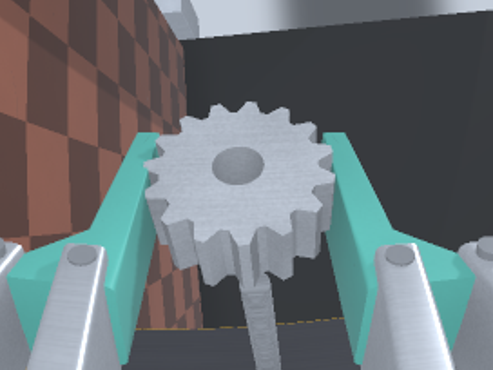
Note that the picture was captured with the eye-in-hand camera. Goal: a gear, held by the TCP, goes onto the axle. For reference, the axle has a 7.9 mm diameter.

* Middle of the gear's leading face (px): (243, 213)
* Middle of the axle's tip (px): (254, 283)
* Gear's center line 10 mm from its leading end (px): (240, 183)
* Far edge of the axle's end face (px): (252, 271)
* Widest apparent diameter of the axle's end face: 31 px
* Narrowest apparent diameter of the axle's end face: 25 px
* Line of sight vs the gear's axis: 38°
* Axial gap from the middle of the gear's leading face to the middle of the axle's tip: 28.0 mm
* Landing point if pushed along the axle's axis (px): (254, 283)
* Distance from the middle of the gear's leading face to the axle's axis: 0.1 mm
